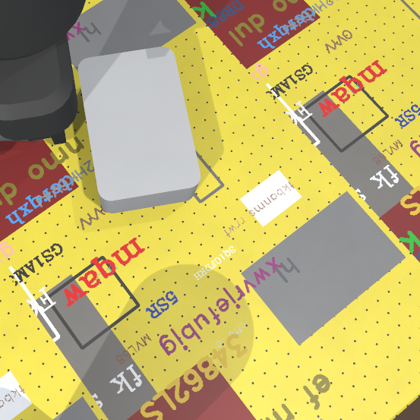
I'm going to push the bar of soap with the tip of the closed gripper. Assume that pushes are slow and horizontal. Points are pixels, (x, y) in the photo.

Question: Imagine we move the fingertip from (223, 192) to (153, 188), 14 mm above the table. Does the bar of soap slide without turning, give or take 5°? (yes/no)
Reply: no
